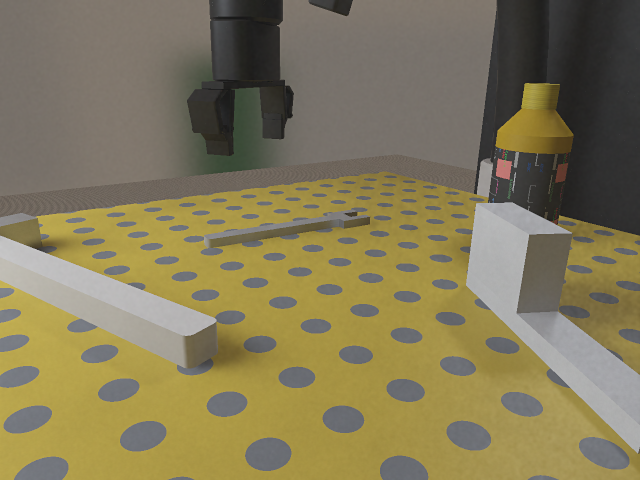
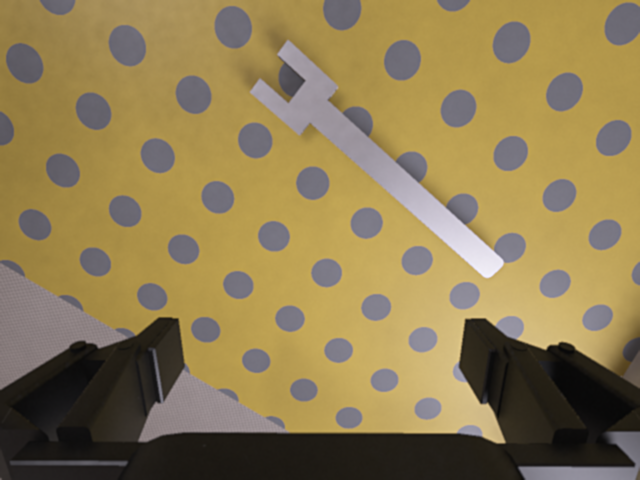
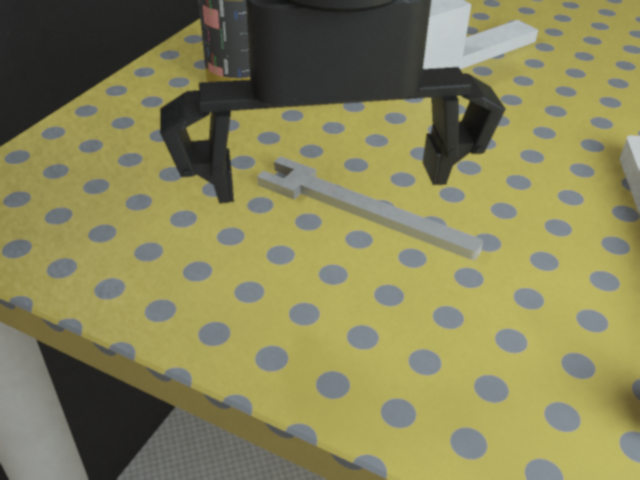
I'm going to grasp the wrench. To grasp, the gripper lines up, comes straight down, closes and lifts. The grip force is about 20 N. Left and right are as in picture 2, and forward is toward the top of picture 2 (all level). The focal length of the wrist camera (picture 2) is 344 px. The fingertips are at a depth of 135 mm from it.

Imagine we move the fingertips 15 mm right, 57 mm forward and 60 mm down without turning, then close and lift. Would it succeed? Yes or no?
No
